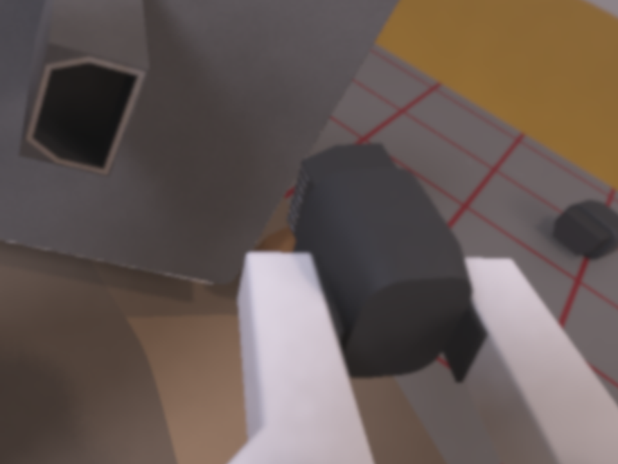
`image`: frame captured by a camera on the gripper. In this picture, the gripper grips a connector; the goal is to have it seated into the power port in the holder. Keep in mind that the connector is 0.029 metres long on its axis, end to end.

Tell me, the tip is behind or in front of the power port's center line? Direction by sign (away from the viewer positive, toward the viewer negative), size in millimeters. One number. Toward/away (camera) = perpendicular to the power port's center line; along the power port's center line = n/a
19.6
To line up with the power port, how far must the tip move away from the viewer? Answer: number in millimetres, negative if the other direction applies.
-19.6
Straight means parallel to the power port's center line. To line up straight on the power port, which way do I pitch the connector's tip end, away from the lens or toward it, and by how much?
Away from the lens, 3°
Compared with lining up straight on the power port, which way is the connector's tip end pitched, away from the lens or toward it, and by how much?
Toward the lens, 3°
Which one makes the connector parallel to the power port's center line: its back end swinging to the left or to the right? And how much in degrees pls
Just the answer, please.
5° left
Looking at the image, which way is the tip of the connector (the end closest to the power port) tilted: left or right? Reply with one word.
left
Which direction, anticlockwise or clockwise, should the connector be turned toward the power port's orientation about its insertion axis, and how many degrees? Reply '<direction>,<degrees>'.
clockwise,15
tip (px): (329, 188)
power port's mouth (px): (81, 114)
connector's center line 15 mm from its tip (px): (363, 254)
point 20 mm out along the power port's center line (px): (78, 197)
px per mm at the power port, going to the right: 6.5
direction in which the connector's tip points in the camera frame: [-0.13, -0.68, 0.72]
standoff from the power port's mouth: 5.1 mm
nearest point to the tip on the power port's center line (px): (80, 133)
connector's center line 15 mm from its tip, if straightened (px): (354, 253)
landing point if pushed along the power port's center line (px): (322, 168)
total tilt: 6°
